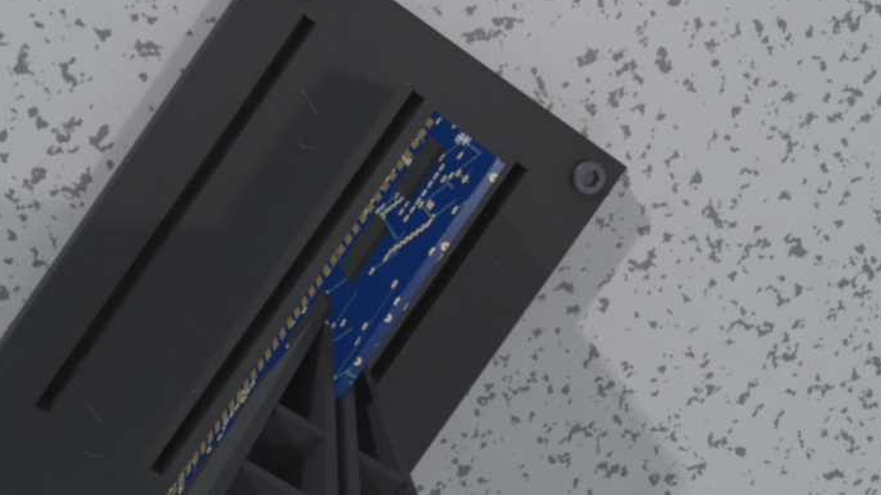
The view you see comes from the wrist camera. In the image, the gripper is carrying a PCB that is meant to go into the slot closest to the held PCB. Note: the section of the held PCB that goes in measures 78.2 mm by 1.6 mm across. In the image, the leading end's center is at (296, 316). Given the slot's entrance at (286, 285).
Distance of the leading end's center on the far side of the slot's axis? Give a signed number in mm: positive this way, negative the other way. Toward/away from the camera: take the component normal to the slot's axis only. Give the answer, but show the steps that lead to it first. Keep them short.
Leading end at (296, 316), slot at (286, 285)
Gap along the axis ≈ 16.4 mm
Pushed straight in, it lands at (286, 285)
Its miss has a component of 0.5 px to the far side
Scale that way ≈ 5.59 px/mm
Offset = 0.5 / 5.59 = 0.1 mm
Answer: 0.1
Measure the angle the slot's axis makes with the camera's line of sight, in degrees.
18°
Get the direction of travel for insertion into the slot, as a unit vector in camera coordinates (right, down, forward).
[-0.19, -0.19, 0.96]
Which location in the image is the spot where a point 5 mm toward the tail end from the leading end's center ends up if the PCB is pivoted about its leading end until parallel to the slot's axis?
(299, 326)
